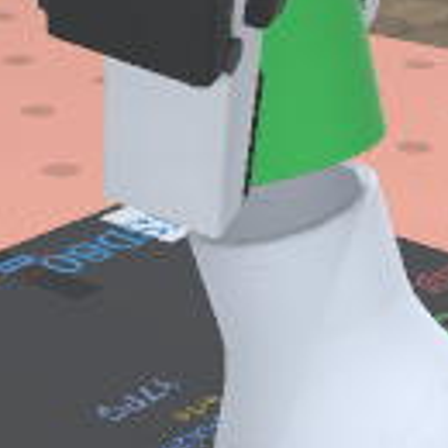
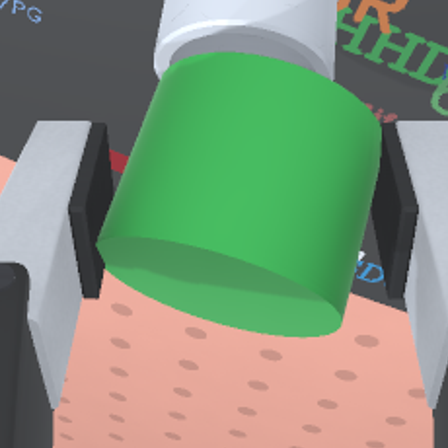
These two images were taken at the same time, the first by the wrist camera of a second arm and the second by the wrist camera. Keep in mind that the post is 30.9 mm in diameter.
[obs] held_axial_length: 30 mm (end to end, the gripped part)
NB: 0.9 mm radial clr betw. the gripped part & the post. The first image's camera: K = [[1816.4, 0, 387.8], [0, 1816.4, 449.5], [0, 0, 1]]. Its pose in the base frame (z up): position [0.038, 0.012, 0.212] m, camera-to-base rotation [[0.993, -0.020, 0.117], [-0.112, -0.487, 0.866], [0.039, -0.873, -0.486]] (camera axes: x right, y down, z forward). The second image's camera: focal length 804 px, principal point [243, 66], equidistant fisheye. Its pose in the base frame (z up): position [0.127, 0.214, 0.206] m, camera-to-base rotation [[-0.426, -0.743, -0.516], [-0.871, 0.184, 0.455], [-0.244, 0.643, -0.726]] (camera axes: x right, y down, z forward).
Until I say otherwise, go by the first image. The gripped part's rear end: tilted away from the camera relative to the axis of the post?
Yes
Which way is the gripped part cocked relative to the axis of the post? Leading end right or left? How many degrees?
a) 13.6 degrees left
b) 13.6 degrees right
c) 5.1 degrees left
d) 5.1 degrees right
c
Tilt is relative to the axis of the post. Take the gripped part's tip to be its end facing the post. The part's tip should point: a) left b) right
b
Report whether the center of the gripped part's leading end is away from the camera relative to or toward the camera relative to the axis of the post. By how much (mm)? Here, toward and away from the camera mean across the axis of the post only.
6 mm toward
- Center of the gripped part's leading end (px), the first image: [264, 157]
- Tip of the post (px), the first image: [280, 200]
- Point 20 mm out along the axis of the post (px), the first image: [241, 80]
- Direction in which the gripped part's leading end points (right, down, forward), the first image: [0.20, 0.91, 0.36]
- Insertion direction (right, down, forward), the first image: [0.26, 0.83, 0.50]
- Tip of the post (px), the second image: [242, 76]
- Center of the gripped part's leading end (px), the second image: [269, 120]
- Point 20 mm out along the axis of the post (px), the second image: [229, 183]
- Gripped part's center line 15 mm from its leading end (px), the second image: [243, 204]
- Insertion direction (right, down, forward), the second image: [0.11, -0.84, 0.54]
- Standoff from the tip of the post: 10 mm
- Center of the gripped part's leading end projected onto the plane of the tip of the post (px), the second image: [275, 69]
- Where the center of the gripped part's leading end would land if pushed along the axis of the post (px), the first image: [283, 215]
